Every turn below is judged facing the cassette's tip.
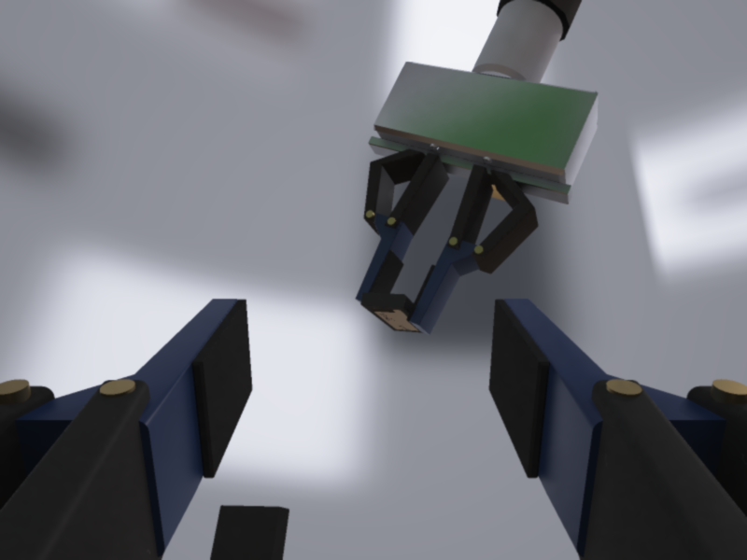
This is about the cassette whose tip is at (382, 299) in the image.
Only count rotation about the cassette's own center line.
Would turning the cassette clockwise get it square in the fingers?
Yes
